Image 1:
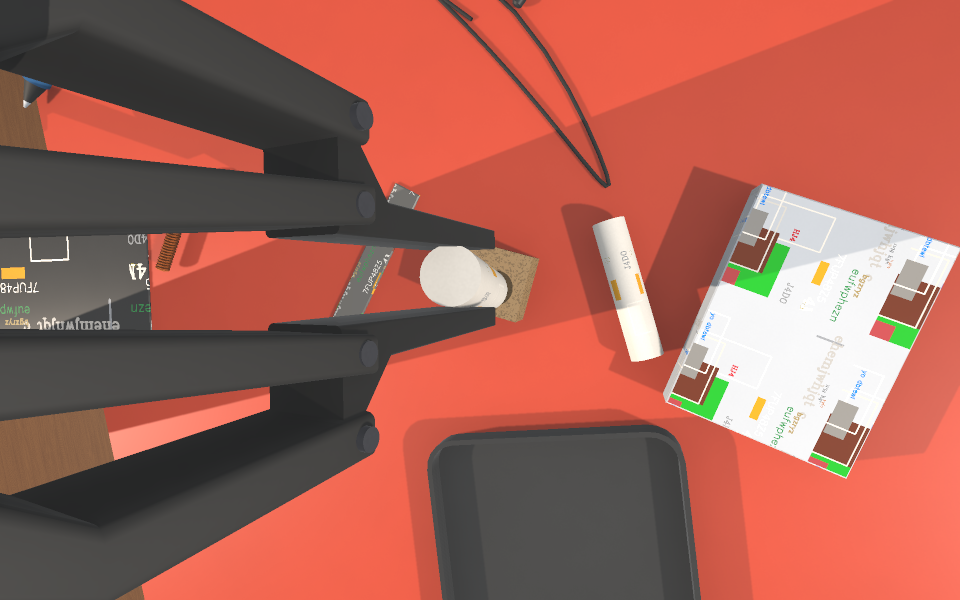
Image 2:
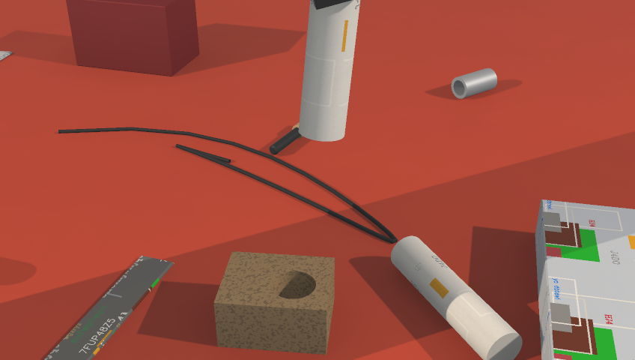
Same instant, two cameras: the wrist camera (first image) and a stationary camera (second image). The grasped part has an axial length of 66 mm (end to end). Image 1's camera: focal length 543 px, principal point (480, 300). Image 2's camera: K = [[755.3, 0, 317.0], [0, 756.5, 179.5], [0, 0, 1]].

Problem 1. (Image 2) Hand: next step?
Swing the grasped part's tail end 6 degrees to the left and 5 degrees nearer to the camera, pivoting on its leading end. Move the grasped part 10 mm to the left and 2 mm nearer to the camera. Then slide it straight in.
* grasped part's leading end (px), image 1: (486, 289)
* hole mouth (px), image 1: (495, 287)
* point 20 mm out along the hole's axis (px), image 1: (485, 288)
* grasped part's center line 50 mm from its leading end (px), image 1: (461, 279)
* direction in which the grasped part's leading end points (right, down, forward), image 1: [0.14, 0.03, 0.99]
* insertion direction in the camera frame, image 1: [0.25, -0.04, 0.97]
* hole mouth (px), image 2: (293, 284)
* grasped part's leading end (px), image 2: (321, 132)
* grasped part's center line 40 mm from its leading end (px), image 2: (334, 10)
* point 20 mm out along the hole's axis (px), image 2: (292, 238)
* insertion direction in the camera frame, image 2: [0.00, 0.87, 0.50]
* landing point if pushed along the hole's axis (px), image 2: (321, 280)
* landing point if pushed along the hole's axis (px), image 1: (517, 286)

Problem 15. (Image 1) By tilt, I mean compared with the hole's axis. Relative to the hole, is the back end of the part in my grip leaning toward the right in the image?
Yes

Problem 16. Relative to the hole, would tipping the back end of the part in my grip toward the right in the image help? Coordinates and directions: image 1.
No
